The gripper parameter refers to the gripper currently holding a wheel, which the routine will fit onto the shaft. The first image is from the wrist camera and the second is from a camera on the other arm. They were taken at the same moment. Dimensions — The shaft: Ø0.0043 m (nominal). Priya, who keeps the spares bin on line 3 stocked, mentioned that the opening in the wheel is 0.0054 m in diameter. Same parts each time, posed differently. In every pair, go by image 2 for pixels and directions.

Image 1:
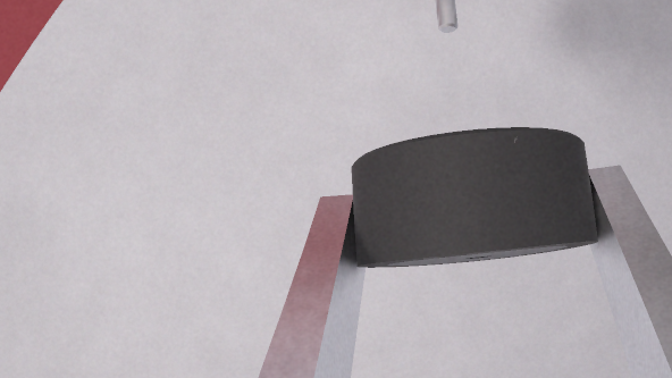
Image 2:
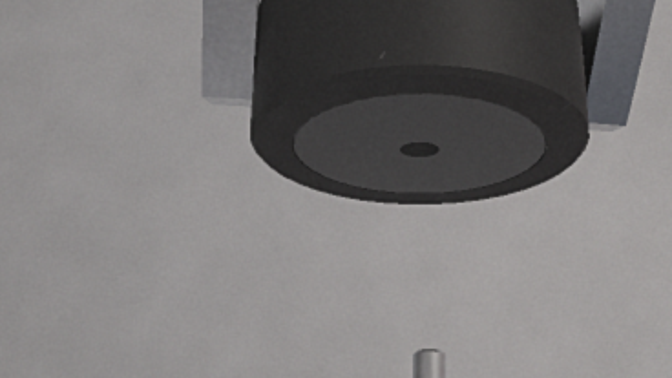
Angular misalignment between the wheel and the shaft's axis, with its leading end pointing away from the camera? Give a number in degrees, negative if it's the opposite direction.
0

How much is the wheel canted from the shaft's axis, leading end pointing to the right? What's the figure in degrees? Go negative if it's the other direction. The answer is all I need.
0

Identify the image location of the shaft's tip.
(429, 351)

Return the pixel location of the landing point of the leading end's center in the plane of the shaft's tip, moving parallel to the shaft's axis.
(419, 351)

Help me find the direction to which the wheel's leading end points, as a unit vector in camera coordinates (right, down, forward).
[-0.03, 0.95, -0.31]

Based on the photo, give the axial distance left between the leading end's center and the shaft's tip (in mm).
27.9

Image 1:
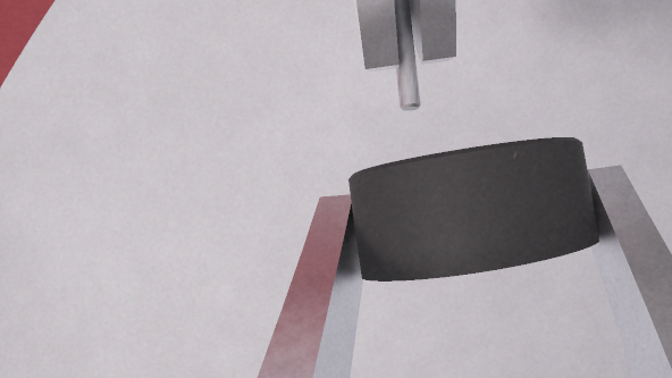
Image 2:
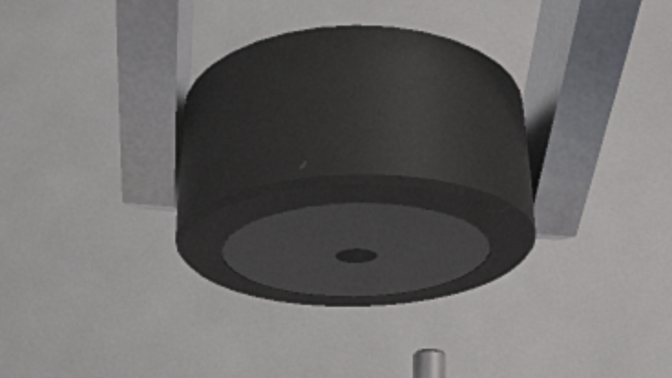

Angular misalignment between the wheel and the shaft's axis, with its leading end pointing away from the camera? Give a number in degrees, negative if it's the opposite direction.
-4

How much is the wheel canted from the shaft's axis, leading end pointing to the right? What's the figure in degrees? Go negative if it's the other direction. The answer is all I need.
2

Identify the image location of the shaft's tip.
(429, 351)

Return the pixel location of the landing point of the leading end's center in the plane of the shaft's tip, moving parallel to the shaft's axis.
(353, 347)

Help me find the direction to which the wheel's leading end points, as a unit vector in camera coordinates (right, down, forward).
[0.01, 0.93, -0.37]

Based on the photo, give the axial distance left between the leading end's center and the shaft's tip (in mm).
12.0

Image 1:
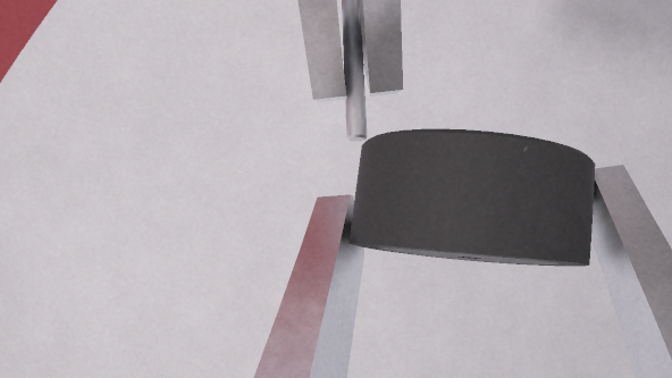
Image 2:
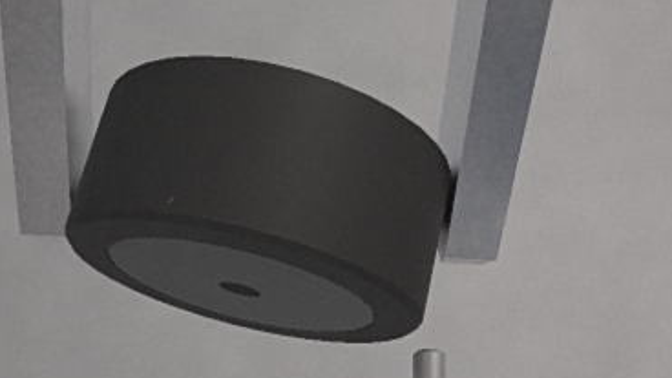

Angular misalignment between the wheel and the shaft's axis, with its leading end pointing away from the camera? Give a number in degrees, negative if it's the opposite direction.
-1

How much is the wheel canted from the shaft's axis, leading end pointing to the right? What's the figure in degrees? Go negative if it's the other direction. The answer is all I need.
-11

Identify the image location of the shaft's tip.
(429, 351)

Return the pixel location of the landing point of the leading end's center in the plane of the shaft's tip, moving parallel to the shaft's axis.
(237, 340)

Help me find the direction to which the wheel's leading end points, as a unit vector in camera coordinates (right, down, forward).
[-0.21, 0.92, -0.32]

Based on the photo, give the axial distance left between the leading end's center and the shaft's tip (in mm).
6.6

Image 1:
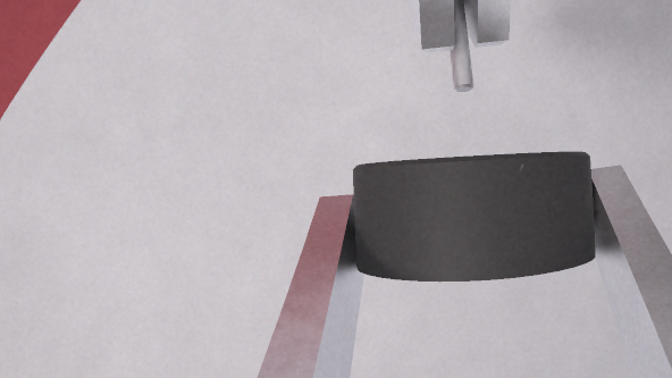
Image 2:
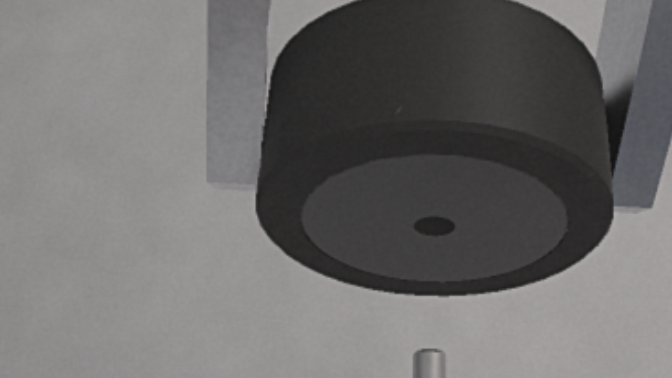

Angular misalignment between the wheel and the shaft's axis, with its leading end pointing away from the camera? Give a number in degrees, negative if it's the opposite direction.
-10

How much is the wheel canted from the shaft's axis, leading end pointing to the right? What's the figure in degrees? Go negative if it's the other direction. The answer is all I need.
-1

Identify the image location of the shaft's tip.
(429, 351)

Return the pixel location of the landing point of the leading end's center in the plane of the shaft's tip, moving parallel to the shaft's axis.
(434, 347)

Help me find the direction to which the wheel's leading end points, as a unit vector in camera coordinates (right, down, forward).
[-0.06, 0.89, -0.46]

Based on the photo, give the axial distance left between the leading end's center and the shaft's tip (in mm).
15.8
